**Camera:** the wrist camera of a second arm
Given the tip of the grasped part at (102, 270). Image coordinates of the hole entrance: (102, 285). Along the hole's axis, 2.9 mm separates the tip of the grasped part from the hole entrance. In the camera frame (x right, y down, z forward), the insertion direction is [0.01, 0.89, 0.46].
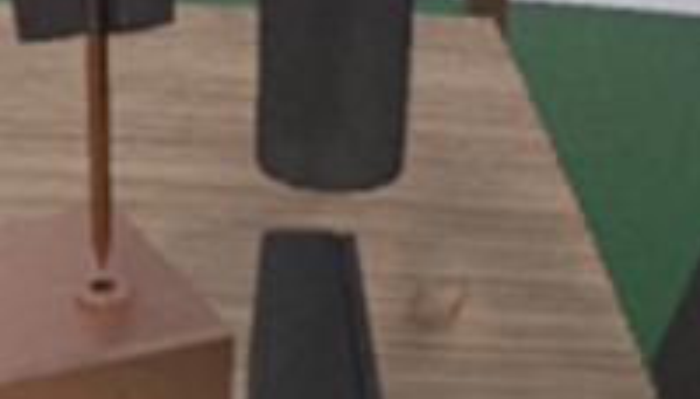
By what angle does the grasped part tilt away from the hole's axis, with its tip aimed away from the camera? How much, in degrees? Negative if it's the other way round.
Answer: 0

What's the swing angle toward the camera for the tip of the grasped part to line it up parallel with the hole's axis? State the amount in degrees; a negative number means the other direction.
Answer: 0
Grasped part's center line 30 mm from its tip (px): (98, 104)
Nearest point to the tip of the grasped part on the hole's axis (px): (102, 270)
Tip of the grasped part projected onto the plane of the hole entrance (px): (102, 285)
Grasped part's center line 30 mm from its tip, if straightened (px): (98, 104)
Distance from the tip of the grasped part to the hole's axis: 0 mm
